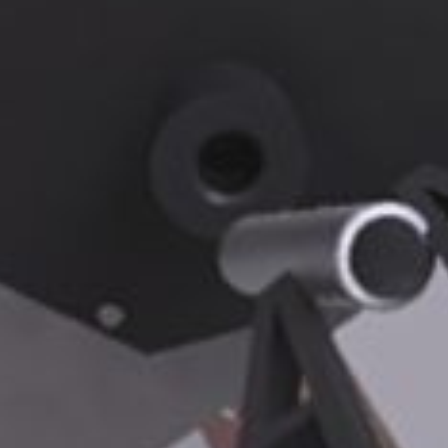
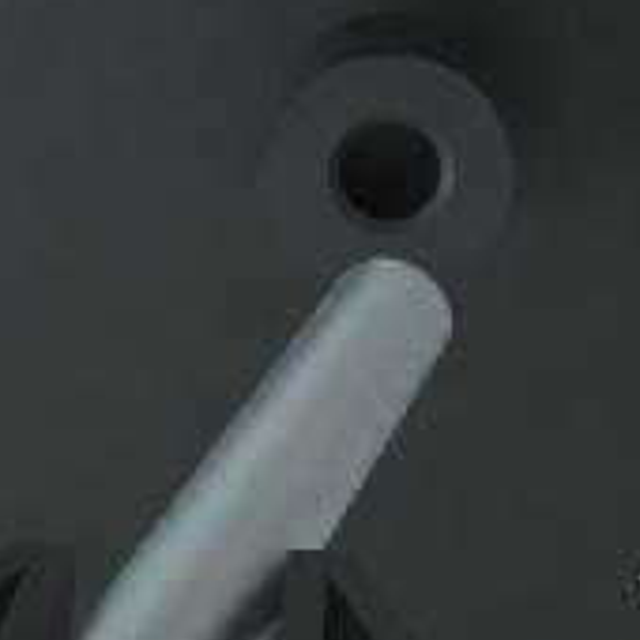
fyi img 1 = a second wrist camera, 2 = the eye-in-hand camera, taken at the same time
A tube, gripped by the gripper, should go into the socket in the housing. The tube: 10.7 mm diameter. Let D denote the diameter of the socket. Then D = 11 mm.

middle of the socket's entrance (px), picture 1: (229, 166)
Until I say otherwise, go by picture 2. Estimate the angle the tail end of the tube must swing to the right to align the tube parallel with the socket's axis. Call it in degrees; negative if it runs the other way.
+22.2
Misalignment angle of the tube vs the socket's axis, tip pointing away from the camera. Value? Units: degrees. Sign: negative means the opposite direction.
-8.5
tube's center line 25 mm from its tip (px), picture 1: (312, 256)
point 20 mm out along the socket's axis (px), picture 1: (240, 209)
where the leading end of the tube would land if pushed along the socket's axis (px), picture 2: (383, 172)
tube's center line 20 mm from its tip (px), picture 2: (300, 449)
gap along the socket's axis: 38.8 mm
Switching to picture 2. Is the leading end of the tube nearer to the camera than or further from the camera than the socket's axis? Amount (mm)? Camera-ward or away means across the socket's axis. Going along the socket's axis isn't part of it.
nearer, 0.4 mm
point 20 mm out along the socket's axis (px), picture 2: (395, 241)
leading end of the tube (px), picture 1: (257, 255)
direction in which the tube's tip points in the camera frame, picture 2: [0.27, -0.33, 0.90]
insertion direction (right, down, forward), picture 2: [-0.11, -0.19, 0.98]
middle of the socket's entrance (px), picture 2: (390, 175)
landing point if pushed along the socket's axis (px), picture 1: (234, 165)
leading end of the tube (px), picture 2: (392, 313)
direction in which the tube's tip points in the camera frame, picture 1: [-0.07, 0.22, 0.97]
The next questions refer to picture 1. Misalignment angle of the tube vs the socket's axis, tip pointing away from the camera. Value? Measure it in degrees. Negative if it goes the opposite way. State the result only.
+19.3
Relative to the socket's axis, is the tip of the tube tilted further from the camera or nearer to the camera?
further
